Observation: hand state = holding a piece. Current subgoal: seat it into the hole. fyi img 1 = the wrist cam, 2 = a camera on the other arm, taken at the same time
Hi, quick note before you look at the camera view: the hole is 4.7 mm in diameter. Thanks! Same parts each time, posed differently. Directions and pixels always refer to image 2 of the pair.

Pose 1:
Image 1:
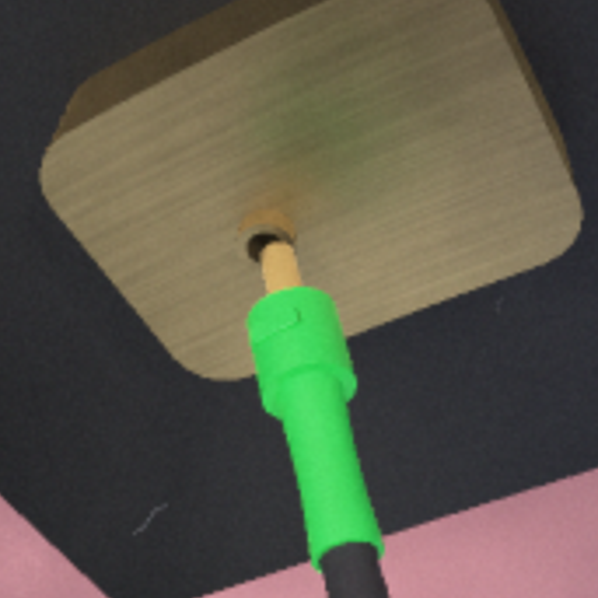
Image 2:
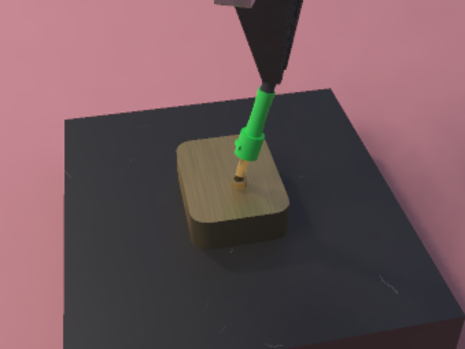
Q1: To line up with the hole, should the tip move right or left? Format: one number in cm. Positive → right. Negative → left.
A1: 0.0

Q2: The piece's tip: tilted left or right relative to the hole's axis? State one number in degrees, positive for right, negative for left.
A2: -15.6
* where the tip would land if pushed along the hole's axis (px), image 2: [239, 176]

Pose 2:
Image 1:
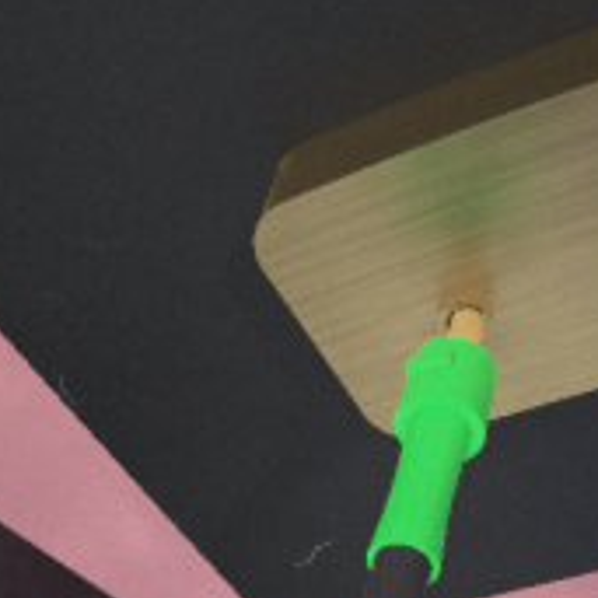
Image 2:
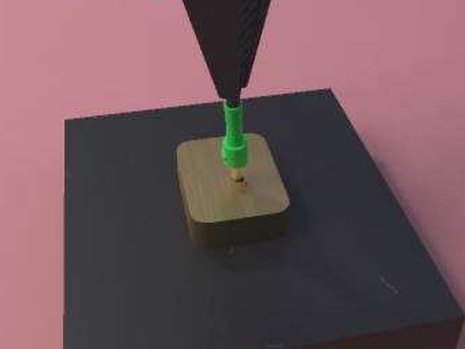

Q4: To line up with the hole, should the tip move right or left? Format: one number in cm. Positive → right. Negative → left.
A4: 0.1

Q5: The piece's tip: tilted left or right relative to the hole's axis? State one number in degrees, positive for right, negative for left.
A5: 2.2
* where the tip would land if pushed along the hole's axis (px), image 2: [237, 177]

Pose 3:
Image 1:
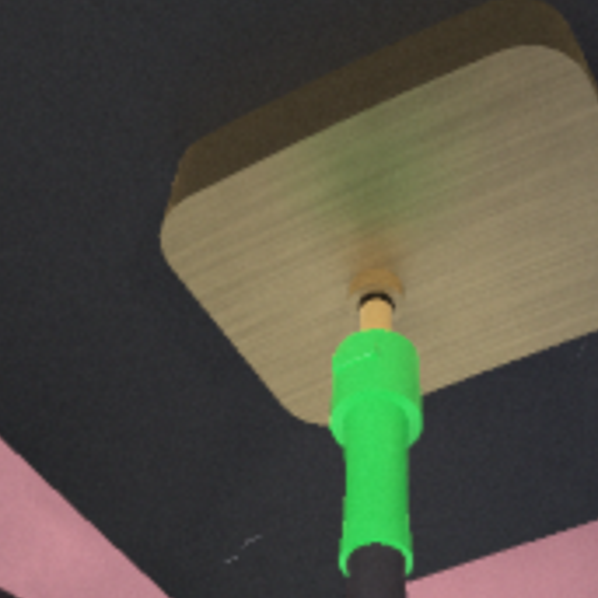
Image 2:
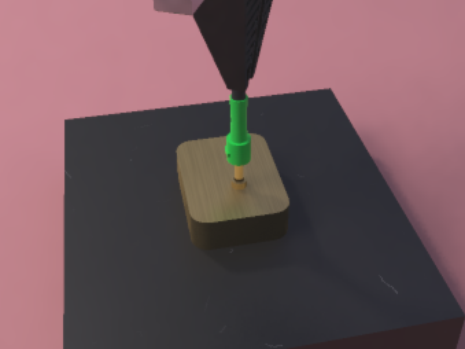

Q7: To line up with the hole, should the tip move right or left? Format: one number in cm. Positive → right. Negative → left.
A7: 0.0

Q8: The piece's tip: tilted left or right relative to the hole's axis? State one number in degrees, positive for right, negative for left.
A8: 0.0
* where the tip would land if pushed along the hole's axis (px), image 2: [239, 178]
